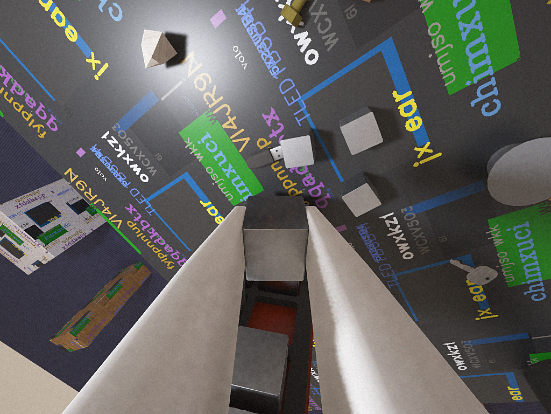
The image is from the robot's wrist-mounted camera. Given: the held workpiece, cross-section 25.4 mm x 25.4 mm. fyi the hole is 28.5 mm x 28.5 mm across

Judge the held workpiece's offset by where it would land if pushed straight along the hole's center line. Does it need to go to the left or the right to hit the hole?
left
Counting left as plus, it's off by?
-1.6 mm
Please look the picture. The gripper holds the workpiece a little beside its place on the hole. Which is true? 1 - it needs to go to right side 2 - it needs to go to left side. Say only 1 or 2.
2
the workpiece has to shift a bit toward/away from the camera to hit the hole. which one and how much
away, 3.9 mm
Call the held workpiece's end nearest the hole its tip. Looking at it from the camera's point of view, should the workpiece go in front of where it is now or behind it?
behind
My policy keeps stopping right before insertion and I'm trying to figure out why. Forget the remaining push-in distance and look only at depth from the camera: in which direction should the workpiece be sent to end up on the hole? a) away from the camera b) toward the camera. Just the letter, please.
a
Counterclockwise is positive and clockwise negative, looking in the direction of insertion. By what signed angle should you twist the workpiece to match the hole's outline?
-11°
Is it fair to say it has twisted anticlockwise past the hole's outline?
Yes
